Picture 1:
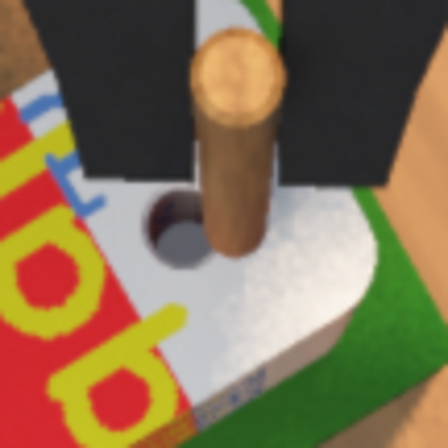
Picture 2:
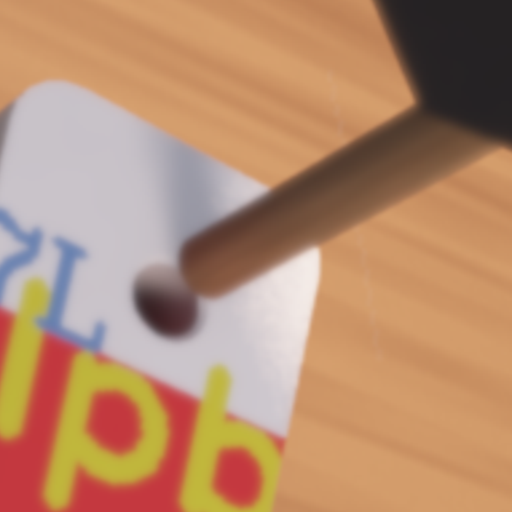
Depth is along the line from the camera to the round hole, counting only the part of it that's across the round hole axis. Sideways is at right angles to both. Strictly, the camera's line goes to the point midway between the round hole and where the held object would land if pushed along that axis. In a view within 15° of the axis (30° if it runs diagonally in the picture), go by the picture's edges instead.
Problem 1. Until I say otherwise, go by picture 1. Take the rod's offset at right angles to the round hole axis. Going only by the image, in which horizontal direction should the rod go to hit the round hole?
Leftward
